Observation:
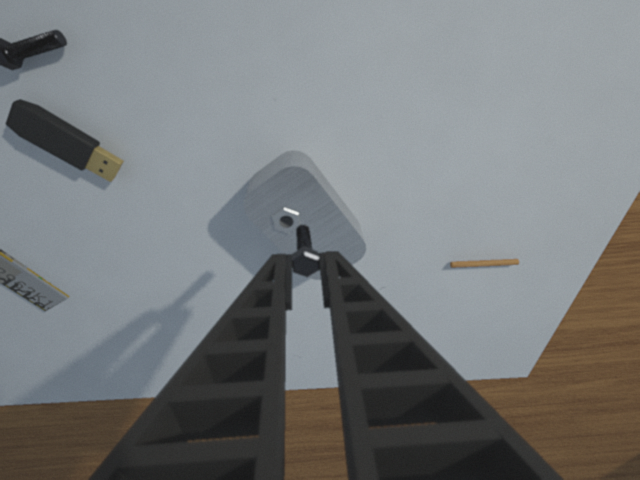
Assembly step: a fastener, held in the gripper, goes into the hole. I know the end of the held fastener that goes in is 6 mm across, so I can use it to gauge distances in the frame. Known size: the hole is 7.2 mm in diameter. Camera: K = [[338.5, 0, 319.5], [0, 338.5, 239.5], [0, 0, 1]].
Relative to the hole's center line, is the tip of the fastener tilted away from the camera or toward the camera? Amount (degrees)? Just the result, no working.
5° away
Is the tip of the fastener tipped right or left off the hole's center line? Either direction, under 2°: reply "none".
none
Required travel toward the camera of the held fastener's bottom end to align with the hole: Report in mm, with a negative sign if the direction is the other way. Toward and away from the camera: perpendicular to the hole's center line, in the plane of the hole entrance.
-11
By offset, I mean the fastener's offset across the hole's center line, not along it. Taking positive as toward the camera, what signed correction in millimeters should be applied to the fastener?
-11 mm
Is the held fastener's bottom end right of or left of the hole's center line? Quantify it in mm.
7 mm right
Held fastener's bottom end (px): (303, 230)
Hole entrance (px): (286, 221)
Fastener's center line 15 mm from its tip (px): (304, 249)
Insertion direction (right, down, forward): [-0.06, -0.57, 0.82]
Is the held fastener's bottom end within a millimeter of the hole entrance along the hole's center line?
No
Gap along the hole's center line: 24 mm
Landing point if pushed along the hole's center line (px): (301, 202)
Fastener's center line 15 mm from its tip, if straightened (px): (303, 252)
